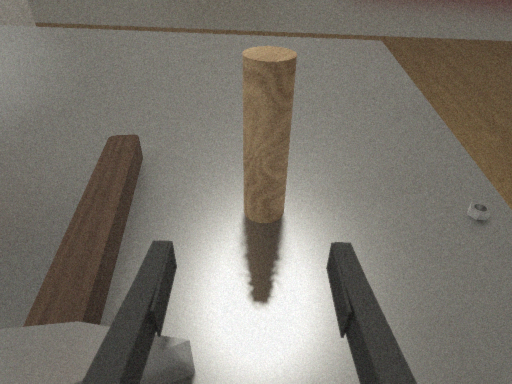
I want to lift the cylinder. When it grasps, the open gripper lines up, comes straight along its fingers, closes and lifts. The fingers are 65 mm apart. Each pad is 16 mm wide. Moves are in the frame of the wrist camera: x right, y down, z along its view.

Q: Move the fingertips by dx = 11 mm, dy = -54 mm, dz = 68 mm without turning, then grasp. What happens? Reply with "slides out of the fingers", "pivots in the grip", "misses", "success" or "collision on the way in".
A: slides out of the fingers

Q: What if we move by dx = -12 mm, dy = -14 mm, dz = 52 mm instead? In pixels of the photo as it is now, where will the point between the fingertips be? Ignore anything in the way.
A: (232, 213)

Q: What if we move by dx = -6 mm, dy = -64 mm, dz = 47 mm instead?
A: (242, 125)

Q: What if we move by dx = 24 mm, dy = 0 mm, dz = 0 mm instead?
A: (309, 254)

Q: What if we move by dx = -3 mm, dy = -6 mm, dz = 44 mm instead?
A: (247, 229)

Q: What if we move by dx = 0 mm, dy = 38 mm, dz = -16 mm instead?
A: (251, 363)

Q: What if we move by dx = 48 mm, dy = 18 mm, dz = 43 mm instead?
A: (340, 273)

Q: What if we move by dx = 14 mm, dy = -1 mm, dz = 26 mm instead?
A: (280, 243)
